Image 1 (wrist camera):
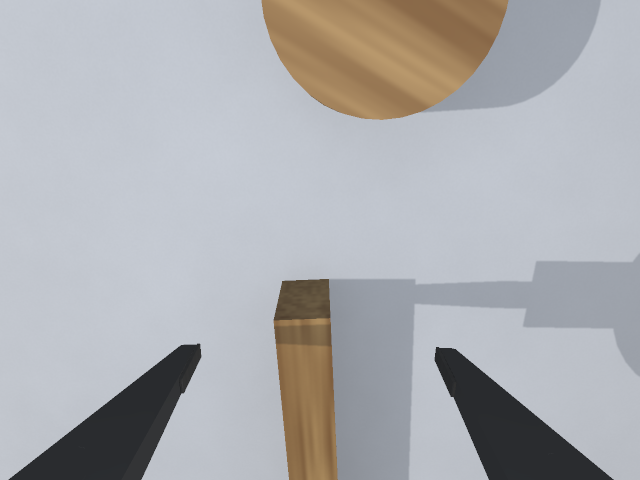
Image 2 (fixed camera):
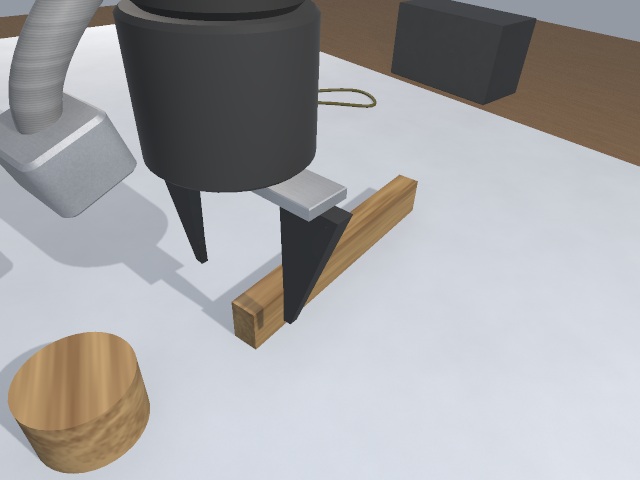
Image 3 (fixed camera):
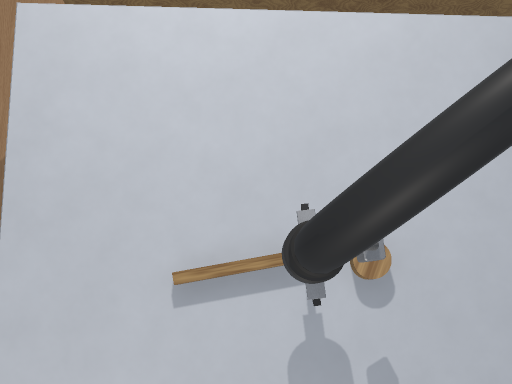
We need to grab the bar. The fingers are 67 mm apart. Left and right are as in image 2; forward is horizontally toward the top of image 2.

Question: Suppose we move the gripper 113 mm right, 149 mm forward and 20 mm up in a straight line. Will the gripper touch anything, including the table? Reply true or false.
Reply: false
